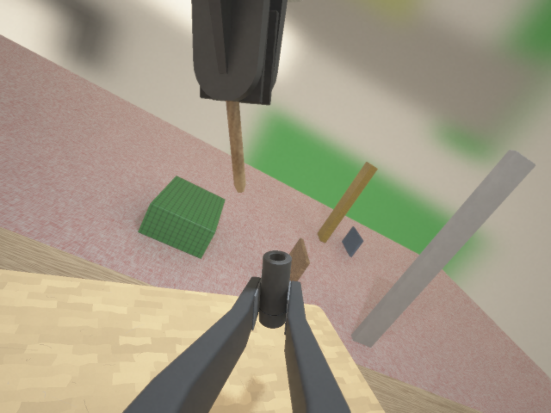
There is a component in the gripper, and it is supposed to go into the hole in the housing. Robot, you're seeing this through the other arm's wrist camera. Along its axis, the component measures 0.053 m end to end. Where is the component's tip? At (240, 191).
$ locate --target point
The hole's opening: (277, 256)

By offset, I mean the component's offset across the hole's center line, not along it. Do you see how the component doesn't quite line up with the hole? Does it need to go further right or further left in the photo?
It needs to go further right.
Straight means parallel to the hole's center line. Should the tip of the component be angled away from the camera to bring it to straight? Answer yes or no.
no
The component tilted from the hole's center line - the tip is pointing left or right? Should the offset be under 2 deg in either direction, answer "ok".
Right
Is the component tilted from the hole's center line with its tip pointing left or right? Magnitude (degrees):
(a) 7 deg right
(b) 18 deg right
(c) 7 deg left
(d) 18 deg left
a
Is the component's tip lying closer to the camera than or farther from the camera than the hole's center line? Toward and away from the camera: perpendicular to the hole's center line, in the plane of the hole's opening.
Farther
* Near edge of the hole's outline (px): (277, 260)
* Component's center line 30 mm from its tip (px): (233, 114)
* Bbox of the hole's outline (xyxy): [269, 252, 285, 260]
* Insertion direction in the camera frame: [-0.07, 0.95, 0.29]
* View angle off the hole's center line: 63 deg
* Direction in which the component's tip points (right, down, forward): [0.04, 0.93, 0.38]
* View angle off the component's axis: 71 deg
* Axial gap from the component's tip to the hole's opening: 24.2 mm
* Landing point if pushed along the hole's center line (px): (238, 245)
